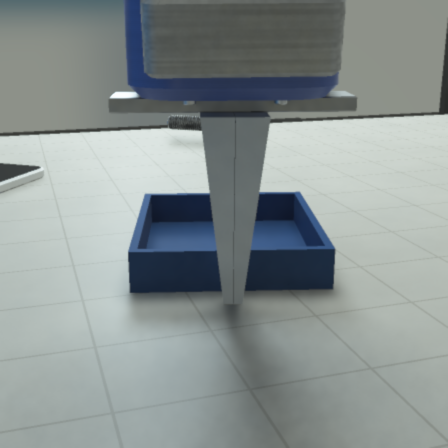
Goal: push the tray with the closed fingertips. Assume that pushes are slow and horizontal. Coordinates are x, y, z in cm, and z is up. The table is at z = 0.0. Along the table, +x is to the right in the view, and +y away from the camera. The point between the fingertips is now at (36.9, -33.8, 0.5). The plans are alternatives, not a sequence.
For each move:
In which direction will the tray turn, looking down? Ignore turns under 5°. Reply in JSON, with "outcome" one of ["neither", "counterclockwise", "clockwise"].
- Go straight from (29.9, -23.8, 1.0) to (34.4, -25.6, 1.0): {"outcome": "neither"}
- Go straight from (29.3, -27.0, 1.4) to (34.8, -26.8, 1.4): {"outcome": "neither"}
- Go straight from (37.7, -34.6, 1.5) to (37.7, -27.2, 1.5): {"outcome": "counterclockwise"}
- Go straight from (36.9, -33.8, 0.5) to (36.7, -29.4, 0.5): {"outcome": "neither"}
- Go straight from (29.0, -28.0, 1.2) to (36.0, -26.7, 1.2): {"outcome": "neither"}
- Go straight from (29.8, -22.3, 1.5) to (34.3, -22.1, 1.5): {"outcome": "clockwise"}
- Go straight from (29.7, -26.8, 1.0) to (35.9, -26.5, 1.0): {"outcome": "neither"}
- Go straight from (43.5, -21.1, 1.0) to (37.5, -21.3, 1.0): {"outcome": "counterclockwise"}
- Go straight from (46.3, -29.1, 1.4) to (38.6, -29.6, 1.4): {"outcome": "clockwise"}
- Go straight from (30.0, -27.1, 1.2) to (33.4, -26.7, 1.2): {"outcome": "neither"}
